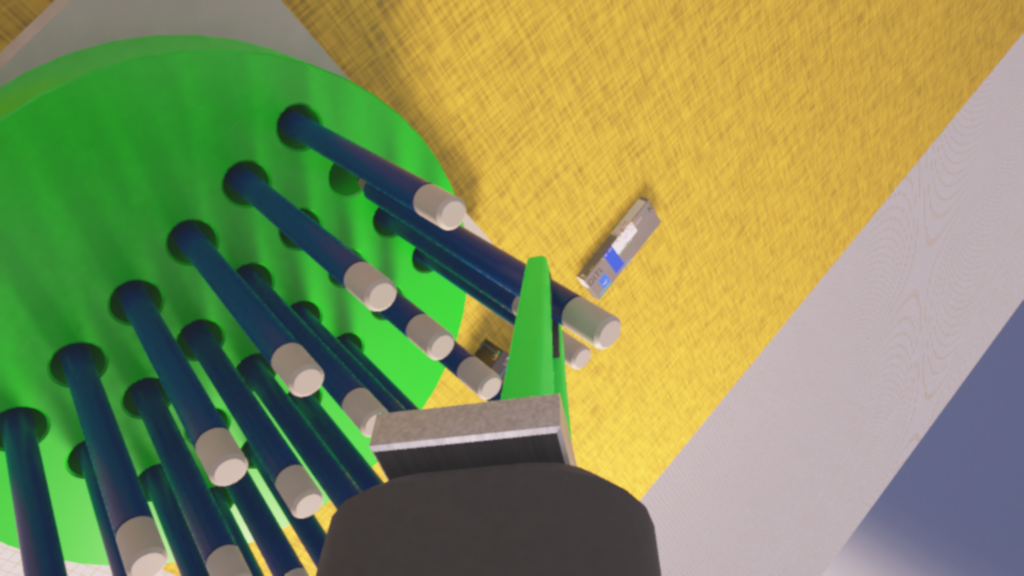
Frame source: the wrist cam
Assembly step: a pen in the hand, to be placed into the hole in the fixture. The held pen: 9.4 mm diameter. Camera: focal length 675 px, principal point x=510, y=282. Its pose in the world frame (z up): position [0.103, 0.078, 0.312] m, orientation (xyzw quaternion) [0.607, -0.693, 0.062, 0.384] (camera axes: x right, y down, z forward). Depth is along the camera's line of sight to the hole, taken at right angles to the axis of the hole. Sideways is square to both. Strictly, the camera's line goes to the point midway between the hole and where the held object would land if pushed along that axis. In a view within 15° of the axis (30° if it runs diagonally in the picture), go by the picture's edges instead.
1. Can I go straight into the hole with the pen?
Yes. It's lined up and straight, so push it straight in.
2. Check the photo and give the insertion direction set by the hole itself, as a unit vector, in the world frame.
[0.00, 0.00, -1.00]
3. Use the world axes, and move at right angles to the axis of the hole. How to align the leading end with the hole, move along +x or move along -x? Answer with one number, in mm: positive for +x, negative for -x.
-1.7
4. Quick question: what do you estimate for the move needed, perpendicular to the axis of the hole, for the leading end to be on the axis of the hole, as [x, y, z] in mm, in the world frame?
[-1.7, -0.5, 0.0]
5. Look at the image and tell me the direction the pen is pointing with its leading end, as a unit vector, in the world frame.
[0.01, 0.00, -1.00]
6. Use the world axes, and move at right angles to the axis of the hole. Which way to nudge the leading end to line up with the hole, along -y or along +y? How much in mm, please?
0.5 mm -y
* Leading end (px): x=357, y=179
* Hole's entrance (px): x=349, y=176
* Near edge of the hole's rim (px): x=332, y=166
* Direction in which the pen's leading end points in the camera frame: [-0.61, -0.38, 0.69]
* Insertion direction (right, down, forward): [-0.61, -0.38, 0.70]
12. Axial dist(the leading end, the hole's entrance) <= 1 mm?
No
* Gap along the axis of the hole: 9.3 mm
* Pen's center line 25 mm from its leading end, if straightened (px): x=388, y=197
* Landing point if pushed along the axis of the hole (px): x=347, y=172
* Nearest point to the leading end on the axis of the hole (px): x=359, y=182
